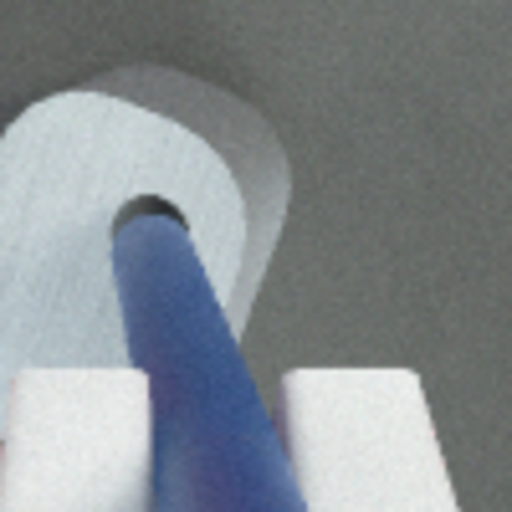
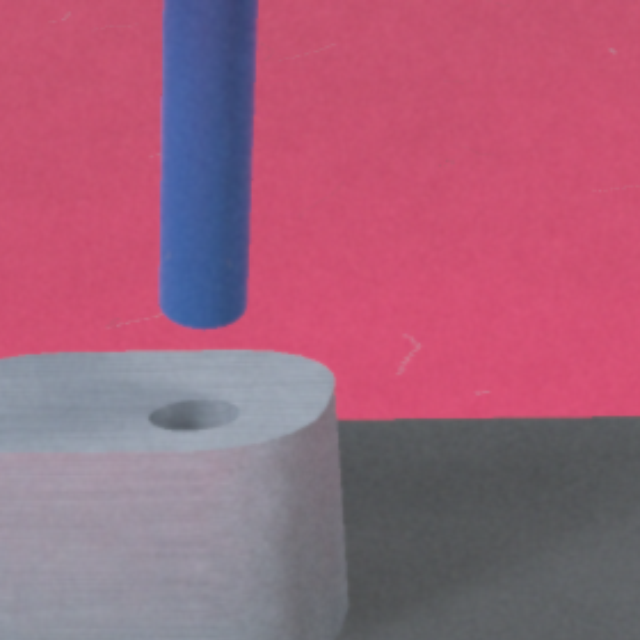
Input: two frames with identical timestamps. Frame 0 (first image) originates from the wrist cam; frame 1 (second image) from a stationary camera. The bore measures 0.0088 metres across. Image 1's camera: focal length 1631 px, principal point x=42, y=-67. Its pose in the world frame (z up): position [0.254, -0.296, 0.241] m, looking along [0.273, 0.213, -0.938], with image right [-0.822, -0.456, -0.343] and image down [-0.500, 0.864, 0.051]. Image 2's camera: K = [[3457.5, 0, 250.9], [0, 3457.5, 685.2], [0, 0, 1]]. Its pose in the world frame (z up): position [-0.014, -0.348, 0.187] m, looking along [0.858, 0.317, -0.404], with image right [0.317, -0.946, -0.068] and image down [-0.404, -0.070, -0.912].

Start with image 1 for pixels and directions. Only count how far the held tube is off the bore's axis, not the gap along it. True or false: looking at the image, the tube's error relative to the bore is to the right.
True
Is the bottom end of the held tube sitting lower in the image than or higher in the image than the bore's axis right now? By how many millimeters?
Higher, 1.1 mm
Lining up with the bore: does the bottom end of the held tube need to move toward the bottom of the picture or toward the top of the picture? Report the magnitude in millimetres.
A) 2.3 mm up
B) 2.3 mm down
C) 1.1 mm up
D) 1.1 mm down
D
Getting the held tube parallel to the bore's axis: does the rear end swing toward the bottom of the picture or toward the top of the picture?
Down
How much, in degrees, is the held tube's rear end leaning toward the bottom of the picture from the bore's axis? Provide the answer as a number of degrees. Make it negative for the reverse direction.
-2
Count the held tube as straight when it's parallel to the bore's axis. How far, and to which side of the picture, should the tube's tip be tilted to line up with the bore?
20° to the right
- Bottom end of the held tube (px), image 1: x=153, y=256
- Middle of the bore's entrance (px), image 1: x=150, y=235
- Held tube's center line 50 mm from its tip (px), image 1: x=203, y=421
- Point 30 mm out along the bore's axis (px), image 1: x=54, y=312
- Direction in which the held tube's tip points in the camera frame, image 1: [0.00, -0.02, 1.00]
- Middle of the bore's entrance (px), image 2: x=194, y=415
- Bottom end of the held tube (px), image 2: x=203, y=302
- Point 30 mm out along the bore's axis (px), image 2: x=170, y=105
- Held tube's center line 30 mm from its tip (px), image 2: x=210, y=23
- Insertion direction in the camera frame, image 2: [0.07, 0.91, 0.40]
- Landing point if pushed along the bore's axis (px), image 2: x=212, y=426
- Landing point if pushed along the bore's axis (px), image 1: x=185, y=228
